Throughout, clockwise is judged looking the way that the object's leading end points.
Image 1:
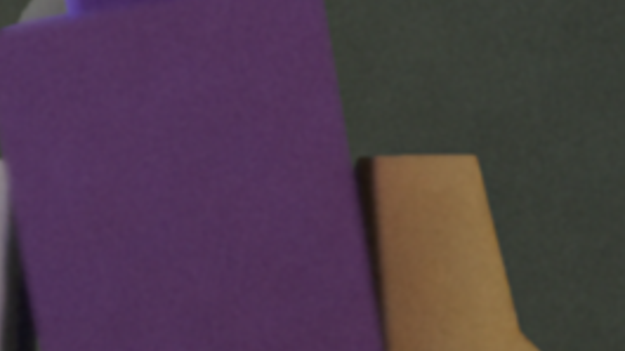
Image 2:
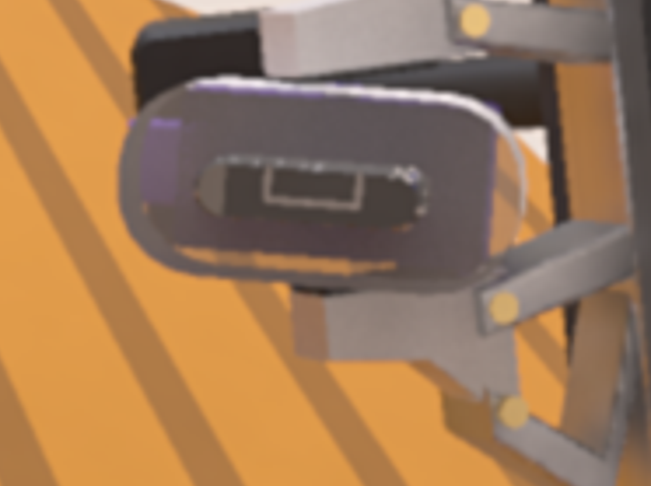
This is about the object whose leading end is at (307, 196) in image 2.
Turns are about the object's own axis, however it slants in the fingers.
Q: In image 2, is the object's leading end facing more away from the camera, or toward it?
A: Toward
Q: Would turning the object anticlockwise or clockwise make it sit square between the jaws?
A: Clockwise
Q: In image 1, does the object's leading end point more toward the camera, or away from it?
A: Away
